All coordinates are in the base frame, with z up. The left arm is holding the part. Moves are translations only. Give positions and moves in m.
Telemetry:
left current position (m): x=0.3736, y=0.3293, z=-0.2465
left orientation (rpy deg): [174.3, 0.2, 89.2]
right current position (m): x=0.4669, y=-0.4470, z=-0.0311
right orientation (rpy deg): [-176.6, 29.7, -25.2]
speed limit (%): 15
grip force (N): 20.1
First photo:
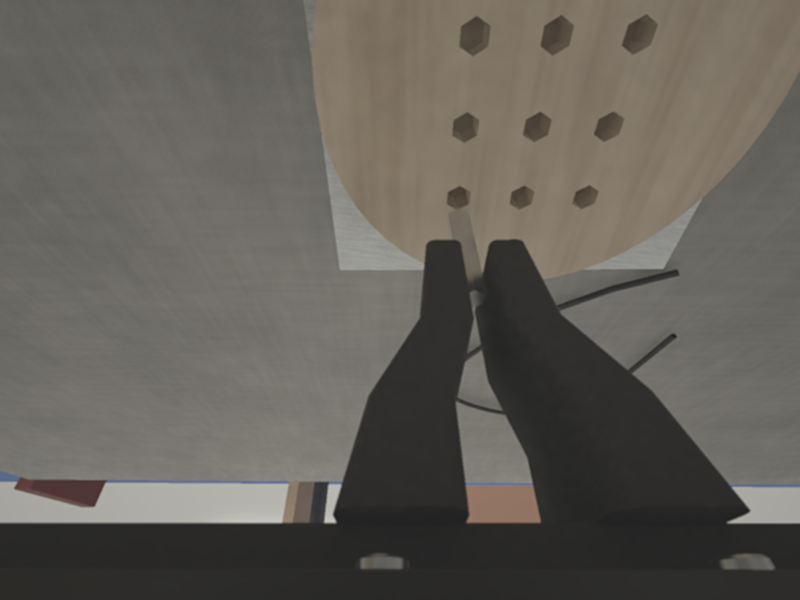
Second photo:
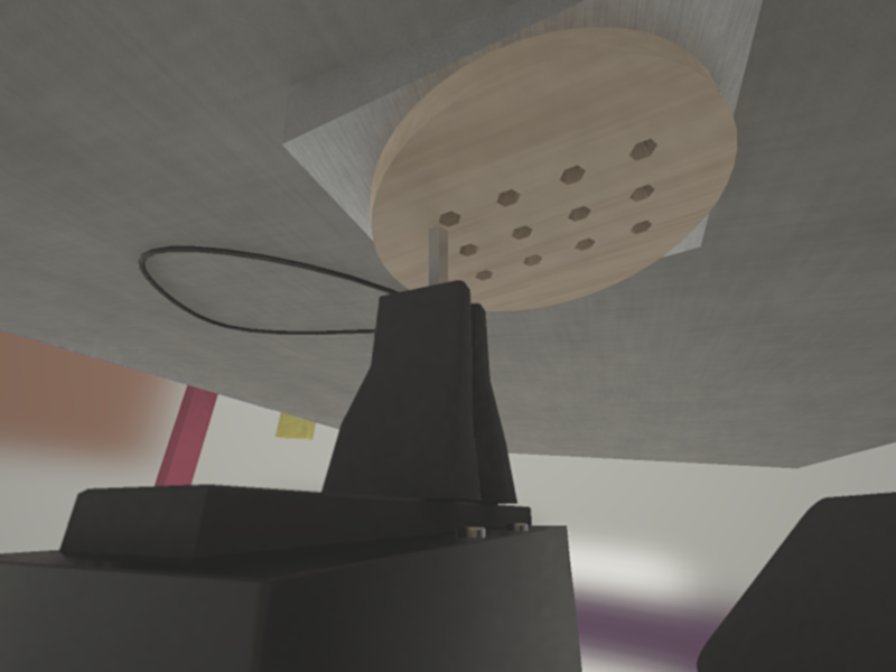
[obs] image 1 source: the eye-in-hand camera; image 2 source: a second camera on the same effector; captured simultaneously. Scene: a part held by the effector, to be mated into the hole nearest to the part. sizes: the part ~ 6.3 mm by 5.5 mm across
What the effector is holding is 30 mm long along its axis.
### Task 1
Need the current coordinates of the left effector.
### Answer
x=0.3736, y=0.3293, z=-0.2465

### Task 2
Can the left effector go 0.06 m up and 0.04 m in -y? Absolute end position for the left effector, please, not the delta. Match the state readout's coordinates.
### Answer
x=0.3736, y=0.2893, z=-0.1865
